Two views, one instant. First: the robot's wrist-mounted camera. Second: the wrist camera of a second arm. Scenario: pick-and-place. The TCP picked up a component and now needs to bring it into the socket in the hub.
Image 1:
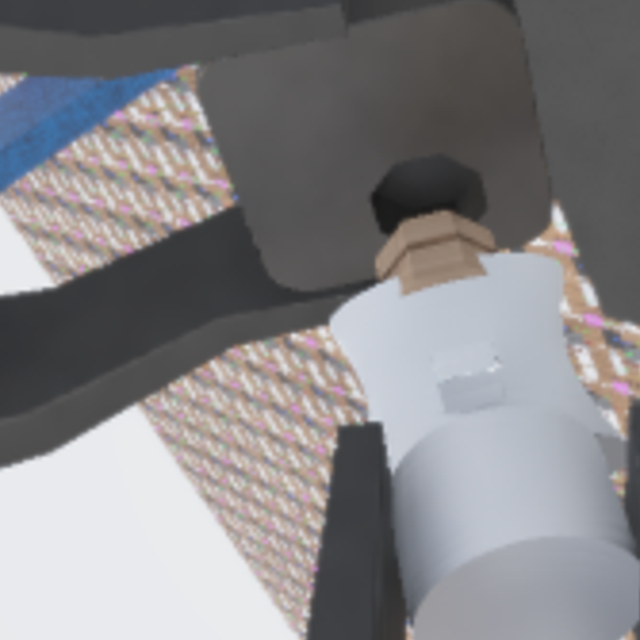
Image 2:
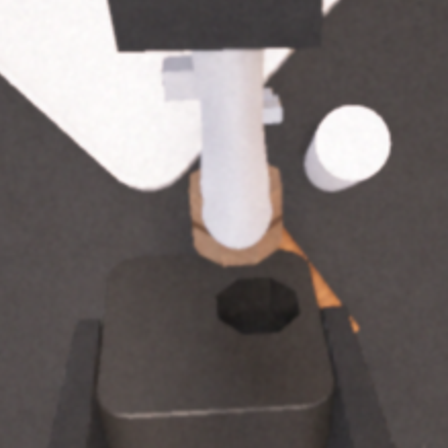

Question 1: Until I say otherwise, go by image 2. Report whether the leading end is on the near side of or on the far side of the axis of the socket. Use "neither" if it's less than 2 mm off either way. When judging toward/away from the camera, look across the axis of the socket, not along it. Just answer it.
neither
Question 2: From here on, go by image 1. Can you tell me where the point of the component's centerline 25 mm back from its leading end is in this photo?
(475, 404)
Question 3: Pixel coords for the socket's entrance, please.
(429, 202)
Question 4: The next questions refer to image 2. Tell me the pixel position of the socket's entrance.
(257, 304)
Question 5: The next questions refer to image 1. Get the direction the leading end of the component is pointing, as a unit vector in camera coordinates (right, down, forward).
[-0.21, -0.67, 0.72]
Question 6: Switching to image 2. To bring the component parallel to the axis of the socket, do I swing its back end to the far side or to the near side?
near side
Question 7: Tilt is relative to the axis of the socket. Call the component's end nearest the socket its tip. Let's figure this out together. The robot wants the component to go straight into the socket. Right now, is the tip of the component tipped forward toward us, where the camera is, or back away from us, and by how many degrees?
Forward toward us, 4 degrees.
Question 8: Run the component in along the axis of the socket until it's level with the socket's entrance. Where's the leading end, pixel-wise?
(239, 305)
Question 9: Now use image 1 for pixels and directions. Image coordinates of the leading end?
(435, 255)
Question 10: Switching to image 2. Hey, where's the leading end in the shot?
(237, 242)
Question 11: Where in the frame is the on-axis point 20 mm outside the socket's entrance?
(258, 210)
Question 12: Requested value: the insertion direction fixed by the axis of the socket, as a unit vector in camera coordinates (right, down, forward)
[0.04, 0.74, 0.67]
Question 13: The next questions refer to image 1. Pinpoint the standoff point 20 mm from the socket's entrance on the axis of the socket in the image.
(445, 311)
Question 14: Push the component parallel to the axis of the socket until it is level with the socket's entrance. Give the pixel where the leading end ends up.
(424, 183)
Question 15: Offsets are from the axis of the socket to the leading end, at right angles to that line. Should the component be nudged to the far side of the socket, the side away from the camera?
Yes
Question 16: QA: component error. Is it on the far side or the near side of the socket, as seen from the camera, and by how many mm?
Near side, 3.2 mm
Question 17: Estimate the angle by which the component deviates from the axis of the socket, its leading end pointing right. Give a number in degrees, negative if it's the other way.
-4
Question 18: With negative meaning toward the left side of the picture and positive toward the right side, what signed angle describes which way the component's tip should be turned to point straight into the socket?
+4°
